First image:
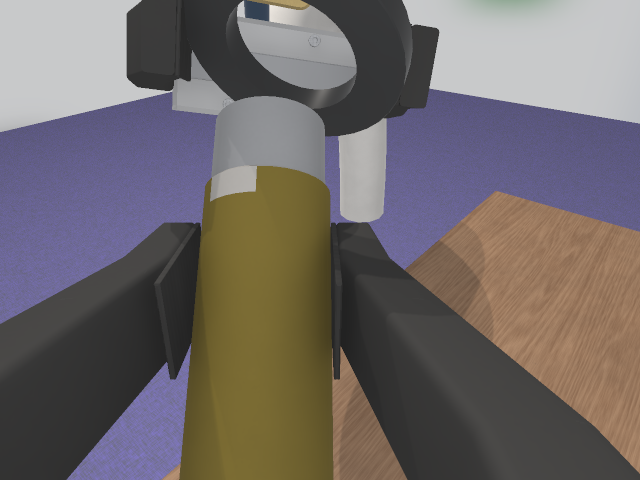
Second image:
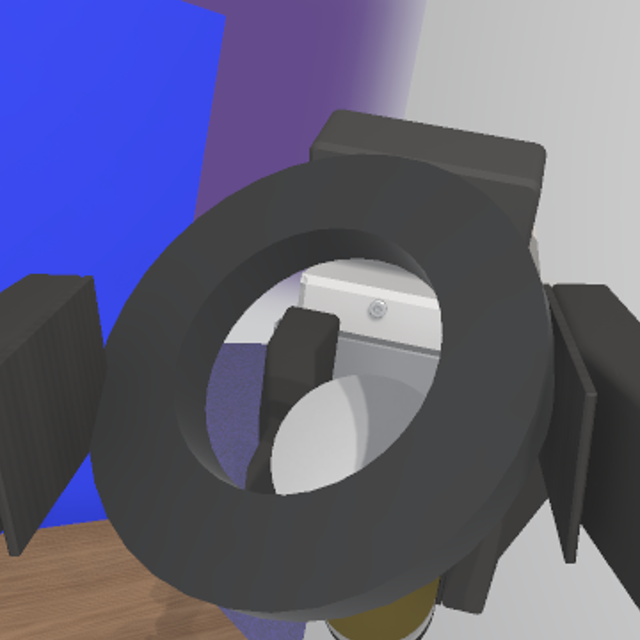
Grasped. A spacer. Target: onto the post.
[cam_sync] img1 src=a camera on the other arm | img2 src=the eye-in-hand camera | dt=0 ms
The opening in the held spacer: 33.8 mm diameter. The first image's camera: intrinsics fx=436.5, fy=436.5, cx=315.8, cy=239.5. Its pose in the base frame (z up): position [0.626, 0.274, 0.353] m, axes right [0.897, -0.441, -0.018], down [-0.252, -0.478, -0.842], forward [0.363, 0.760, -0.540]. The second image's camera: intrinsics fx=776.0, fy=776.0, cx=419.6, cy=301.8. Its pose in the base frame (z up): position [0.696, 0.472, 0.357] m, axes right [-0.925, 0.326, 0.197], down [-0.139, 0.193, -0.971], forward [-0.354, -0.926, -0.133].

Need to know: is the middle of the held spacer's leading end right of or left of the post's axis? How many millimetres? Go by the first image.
right, 4.2 mm

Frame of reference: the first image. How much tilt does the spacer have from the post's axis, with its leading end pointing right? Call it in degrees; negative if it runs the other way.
-18

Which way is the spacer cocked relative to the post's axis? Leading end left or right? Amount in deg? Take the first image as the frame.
left, 18 degrees

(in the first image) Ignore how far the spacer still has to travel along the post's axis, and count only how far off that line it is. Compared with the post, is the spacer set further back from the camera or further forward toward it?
Further forward

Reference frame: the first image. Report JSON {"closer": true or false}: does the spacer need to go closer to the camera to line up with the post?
{"closer": false}

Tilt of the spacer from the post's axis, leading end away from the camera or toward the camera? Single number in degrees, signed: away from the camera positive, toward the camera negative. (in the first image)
-4

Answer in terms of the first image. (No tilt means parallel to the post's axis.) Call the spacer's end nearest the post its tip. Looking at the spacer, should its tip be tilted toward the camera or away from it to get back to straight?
away
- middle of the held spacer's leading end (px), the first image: (290, 59)
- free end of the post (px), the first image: (270, 130)
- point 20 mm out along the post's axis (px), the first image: (273, 61)
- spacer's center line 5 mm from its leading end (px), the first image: (296, 45)
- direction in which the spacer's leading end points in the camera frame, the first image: [-0.31, 0.87, -0.39]
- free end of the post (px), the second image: (362, 456)
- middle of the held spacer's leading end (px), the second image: (327, 375)
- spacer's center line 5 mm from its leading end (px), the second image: (310, 358)
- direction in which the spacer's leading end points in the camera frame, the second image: [0.30, 0.47, 0.83]
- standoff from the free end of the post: 18.4 mm
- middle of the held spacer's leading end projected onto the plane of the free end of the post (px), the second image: (337, 431)
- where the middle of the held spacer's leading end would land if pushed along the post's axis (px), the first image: (288, 123)
